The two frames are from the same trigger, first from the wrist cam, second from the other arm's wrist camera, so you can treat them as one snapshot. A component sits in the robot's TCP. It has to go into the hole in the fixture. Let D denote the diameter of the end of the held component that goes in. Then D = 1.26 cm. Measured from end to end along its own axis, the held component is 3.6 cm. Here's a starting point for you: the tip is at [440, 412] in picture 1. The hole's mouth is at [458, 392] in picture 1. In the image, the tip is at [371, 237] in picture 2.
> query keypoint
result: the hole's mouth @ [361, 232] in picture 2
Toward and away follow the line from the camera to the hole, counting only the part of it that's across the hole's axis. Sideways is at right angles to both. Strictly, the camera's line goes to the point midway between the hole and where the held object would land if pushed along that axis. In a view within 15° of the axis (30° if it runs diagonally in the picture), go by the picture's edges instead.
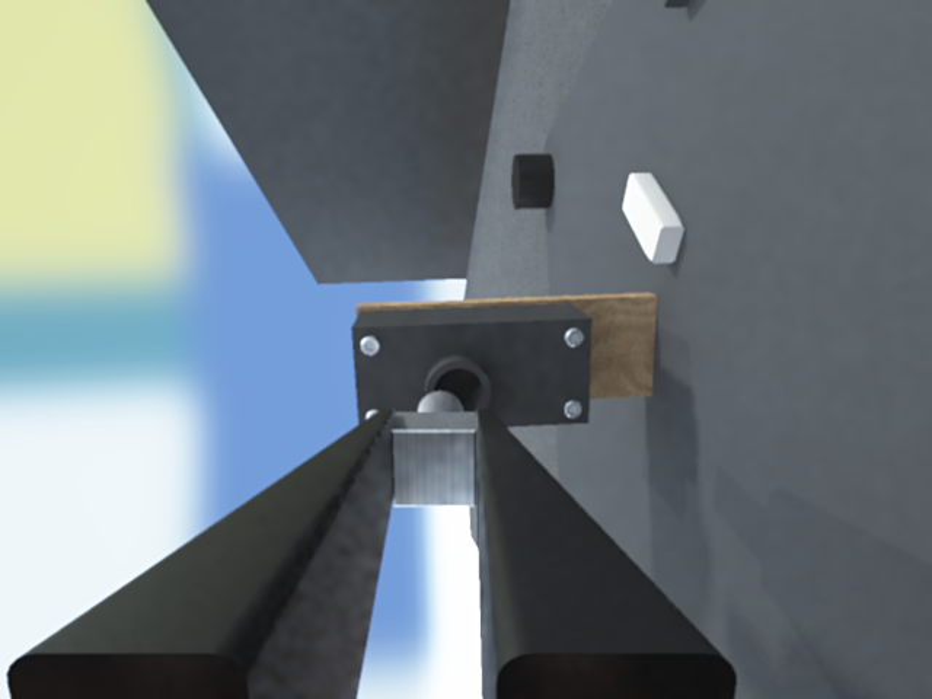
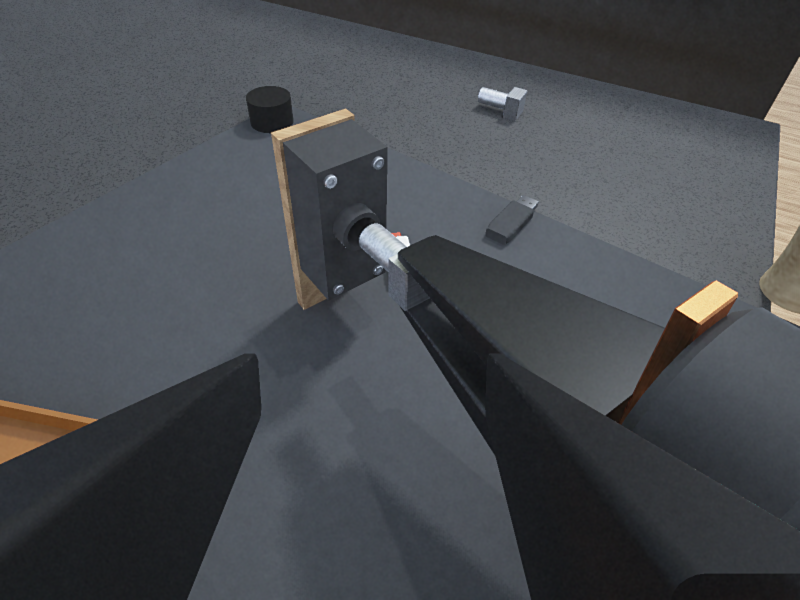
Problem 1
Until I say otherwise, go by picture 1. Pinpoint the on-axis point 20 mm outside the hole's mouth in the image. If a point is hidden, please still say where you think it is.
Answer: [463, 415]
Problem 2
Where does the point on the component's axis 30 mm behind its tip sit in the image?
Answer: [435, 457]
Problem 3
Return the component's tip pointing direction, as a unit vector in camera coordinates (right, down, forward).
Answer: [0.00, -0.25, 0.97]
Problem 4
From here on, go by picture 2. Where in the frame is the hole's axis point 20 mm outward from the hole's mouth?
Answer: [388, 257]
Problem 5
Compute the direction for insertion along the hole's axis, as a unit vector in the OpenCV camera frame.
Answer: [-0.60, -0.60, 0.53]
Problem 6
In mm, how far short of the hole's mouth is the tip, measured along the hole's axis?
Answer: 10.7 mm
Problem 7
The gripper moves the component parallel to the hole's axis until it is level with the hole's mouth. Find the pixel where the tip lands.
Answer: [357, 223]
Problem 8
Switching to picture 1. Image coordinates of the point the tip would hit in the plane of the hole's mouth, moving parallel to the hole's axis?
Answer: [439, 400]
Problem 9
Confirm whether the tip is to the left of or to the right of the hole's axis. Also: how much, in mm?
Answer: left, 6.0 mm
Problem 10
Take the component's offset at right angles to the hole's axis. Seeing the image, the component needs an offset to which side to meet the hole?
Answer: The right
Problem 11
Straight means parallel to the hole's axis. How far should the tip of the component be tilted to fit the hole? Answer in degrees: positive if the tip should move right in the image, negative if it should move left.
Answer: -4°
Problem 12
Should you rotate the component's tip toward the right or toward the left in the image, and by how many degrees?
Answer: Toward the left, 4°
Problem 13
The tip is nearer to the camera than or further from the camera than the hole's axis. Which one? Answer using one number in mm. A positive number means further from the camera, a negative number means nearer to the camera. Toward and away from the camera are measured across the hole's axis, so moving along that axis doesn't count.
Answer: 1.6
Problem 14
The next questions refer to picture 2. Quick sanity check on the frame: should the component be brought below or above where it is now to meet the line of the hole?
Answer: Below
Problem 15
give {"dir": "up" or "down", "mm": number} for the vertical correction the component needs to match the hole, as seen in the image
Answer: {"dir": "down", "mm": 1.4}
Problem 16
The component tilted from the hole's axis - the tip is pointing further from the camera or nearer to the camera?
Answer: further
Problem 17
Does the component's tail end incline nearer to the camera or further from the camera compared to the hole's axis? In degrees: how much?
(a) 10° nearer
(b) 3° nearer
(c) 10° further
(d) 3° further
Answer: b
